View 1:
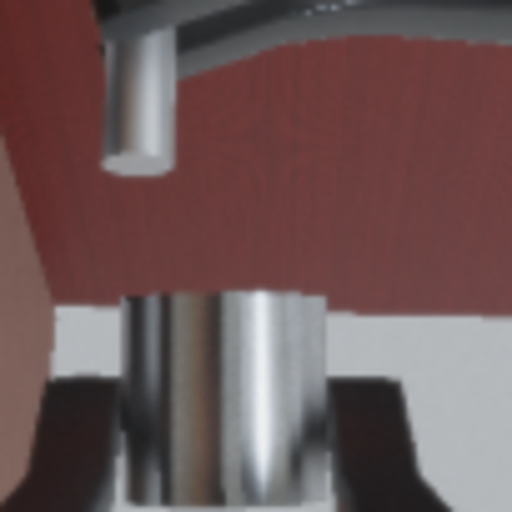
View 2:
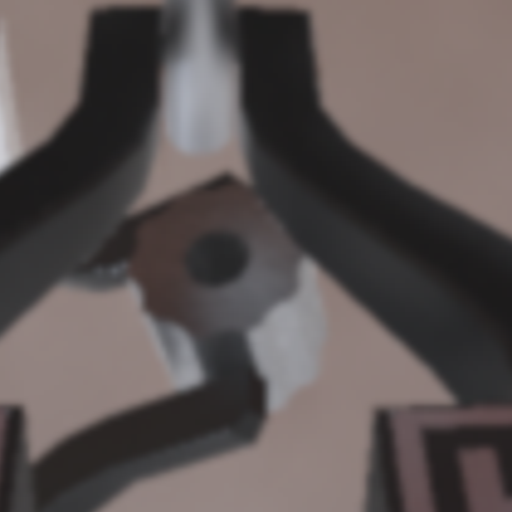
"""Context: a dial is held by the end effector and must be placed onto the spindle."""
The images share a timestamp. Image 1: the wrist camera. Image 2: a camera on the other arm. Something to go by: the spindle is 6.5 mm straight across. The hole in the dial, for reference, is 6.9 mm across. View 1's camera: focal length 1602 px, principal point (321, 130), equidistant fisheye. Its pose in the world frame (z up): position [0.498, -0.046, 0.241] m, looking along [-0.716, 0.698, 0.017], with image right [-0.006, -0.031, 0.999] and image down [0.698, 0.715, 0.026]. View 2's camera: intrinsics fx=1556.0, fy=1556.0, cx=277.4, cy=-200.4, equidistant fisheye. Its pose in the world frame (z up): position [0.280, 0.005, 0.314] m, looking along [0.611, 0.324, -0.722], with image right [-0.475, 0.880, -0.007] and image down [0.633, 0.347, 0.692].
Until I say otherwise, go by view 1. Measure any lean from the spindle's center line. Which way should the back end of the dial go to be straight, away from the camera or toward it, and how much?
Toward the camera, 9.9 degrees.
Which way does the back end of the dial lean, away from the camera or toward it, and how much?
Away from the camera, 9.9 degrees.
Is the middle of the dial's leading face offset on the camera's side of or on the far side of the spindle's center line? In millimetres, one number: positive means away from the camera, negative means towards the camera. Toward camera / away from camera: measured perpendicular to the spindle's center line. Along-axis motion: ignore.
+1.6
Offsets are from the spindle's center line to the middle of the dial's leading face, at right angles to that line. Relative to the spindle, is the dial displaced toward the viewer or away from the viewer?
Away from the viewer
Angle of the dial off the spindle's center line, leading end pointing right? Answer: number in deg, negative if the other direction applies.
-0.9
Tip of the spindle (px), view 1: (137, 164)
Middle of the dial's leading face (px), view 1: (222, 299)
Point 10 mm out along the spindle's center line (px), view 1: (135, 270)
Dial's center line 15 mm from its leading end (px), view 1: (224, 465)
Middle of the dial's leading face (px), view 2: (217, 258)
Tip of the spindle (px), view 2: (199, 127)
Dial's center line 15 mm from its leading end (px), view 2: (239, 328)
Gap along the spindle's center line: 12.2 mm
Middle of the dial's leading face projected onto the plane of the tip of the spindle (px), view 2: (218, 192)
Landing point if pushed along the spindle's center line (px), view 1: (222, 171)
